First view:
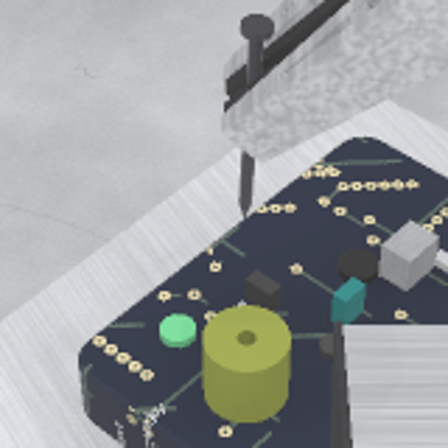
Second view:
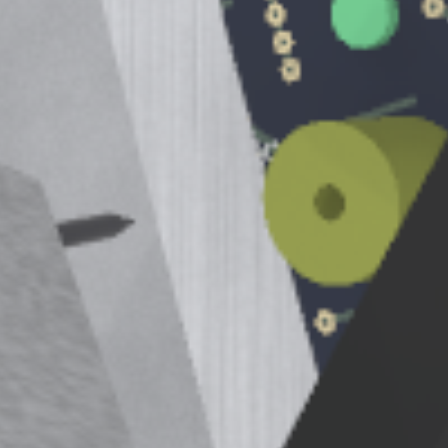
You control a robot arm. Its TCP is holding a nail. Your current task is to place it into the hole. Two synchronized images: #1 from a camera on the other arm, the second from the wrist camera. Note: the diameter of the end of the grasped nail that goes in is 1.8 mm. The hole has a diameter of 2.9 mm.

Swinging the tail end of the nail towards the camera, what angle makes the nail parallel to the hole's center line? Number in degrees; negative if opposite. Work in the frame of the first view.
-1
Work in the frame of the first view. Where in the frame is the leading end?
(244, 216)
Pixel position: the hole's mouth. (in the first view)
(246, 338)
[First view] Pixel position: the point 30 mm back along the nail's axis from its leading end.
(256, 40)
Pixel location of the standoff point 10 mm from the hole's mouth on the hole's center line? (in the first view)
(247, 291)
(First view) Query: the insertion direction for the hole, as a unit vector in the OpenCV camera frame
[-0.02, 0.69, 0.73]
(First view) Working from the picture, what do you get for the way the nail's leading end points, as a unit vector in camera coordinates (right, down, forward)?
[-0.06, 0.67, 0.74]
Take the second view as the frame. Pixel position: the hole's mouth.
(329, 202)
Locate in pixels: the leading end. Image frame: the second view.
(133, 221)
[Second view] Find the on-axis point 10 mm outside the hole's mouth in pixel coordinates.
(257, 211)
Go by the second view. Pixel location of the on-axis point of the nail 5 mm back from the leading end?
(89, 229)
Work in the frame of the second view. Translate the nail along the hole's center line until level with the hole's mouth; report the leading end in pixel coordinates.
(324, 199)
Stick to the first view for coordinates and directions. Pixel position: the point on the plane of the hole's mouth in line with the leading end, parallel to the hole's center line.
(243, 337)
